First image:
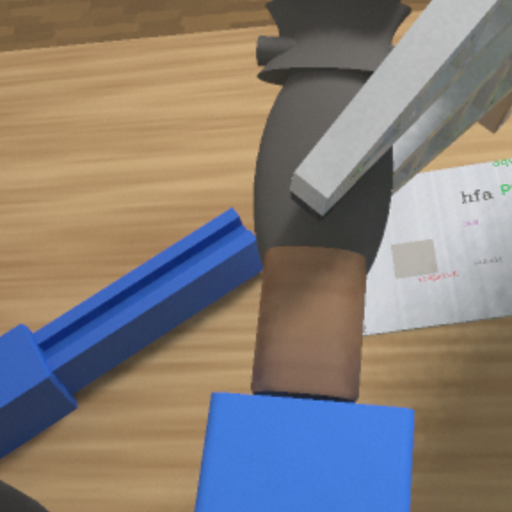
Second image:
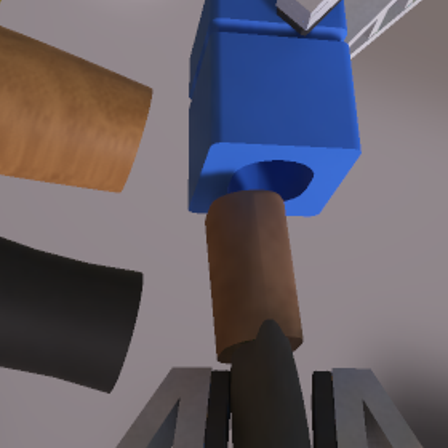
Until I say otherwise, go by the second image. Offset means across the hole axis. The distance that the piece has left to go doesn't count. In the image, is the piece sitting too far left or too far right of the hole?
Left
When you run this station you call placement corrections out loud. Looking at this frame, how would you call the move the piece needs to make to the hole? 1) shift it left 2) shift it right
2
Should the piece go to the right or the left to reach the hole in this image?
The right
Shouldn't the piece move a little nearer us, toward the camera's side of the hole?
Yes
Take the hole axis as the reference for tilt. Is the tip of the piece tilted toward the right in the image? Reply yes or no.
no
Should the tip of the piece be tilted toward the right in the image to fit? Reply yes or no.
yes
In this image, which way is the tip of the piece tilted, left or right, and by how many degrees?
Left, 4.5 degrees
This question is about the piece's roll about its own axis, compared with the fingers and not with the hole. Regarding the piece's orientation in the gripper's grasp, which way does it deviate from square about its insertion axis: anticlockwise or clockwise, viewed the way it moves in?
Clockwise
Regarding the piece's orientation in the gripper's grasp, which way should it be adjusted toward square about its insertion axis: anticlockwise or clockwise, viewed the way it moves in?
Anticlockwise
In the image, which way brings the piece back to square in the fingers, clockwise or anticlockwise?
anticlockwise
